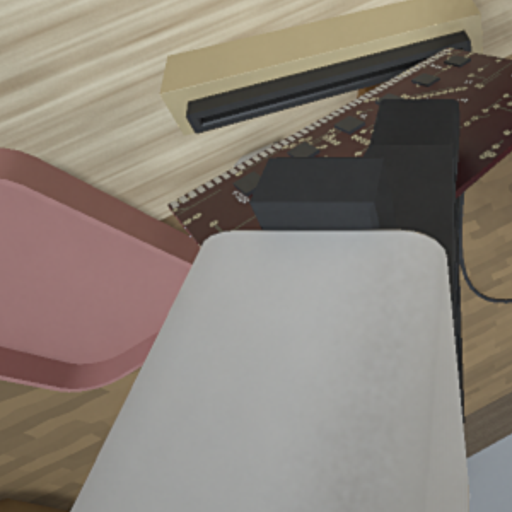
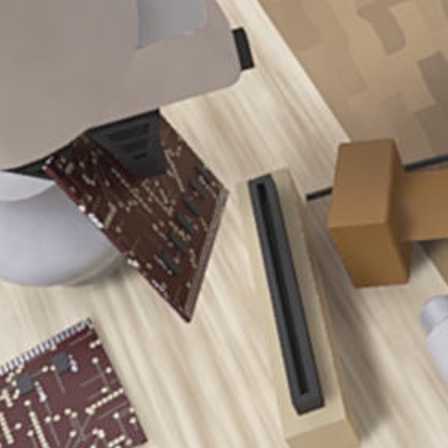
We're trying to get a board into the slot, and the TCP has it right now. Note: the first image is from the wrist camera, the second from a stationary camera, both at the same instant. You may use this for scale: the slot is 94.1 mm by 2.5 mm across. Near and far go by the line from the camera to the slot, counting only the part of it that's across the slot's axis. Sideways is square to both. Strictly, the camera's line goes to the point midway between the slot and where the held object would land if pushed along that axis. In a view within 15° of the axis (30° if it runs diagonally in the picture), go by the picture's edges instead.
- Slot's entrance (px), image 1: (342, 84)
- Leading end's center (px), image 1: (336, 112)
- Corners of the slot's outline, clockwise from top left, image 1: (204, 118), (459, 49), (459, 54), (207, 123)
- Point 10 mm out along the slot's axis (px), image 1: (346, 102)
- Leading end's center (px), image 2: (210, 251)
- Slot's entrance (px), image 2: (280, 280)
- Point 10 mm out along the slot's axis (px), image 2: (272, 264)
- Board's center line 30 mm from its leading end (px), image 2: (151, 185)
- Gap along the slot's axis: 30 mm
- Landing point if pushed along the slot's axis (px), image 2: (238, 301)
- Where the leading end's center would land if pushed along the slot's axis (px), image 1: (325, 53)
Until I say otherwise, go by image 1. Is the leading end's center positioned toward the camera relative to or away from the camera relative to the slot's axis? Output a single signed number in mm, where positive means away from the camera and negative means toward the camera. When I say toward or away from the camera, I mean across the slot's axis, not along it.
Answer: -16
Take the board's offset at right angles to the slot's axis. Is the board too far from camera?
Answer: No
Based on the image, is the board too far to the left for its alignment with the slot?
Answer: Yes
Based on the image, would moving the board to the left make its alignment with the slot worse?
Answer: Yes
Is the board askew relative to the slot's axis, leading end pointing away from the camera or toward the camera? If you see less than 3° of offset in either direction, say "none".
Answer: Away
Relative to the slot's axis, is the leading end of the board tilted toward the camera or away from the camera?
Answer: Away
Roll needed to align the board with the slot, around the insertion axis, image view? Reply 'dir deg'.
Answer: ccw 2
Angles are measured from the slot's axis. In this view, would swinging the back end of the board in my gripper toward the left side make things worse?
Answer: No
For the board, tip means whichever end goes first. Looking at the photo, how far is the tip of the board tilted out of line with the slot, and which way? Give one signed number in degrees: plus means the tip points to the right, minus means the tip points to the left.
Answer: -26°
